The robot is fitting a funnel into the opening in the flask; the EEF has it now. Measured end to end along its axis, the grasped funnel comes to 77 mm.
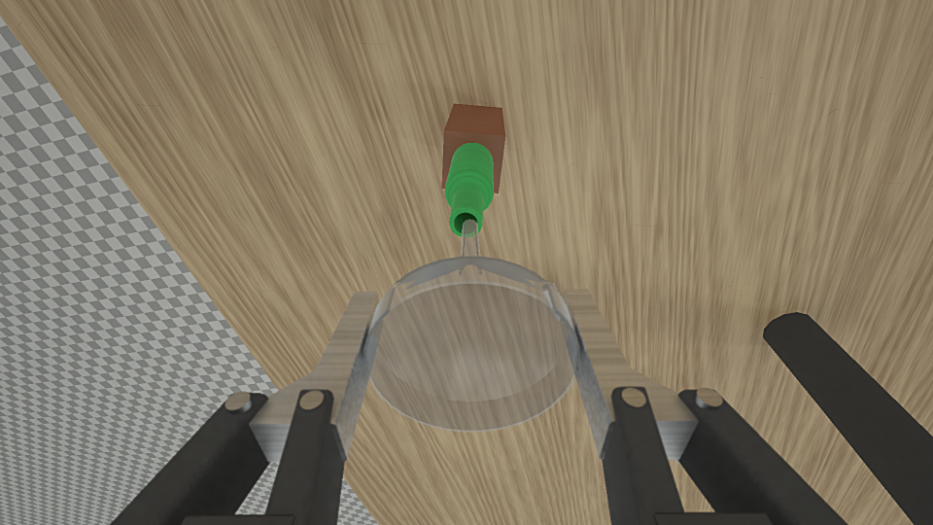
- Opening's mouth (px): [465, 223]
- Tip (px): [470, 226]
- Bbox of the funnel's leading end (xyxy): [462, 219, 477, 232]
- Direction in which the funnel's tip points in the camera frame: [0.00, -0.55, 0.84]
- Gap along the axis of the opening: 0.004 m
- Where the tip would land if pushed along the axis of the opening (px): [470, 221]
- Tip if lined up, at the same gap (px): [465, 228]

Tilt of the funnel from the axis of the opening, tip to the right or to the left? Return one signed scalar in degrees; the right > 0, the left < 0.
-3

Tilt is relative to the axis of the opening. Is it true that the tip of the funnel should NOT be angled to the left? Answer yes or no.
yes

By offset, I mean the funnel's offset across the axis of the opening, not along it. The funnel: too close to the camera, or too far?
Too close

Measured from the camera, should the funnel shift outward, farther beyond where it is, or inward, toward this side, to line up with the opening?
Outward

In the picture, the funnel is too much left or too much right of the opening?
Too much right

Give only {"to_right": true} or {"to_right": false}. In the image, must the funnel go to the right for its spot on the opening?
{"to_right": false}

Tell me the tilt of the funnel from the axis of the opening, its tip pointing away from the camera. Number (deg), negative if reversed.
0
